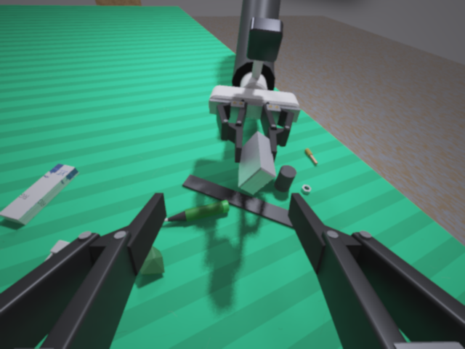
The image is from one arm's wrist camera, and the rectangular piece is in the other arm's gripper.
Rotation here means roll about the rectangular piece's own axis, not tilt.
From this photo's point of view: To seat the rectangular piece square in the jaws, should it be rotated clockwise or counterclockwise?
Counterclockwise
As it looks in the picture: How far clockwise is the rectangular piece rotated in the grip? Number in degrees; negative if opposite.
32
